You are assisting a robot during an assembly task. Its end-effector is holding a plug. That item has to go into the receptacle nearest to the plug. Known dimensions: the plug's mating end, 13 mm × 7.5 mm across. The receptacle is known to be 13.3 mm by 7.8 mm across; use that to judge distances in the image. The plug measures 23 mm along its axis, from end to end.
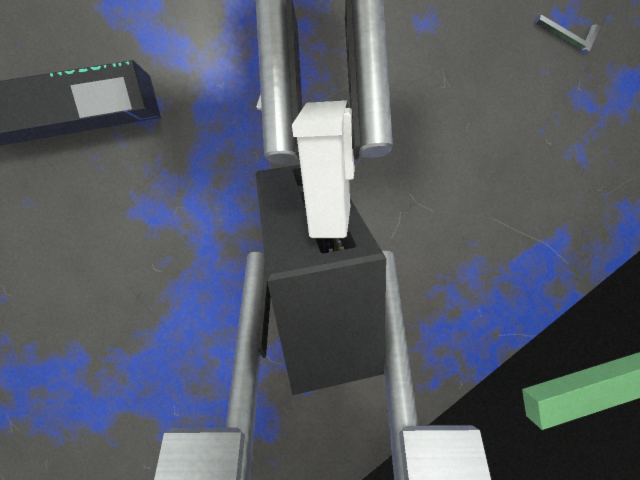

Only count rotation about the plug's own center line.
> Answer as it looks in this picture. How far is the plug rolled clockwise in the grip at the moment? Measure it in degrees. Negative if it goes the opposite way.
+6
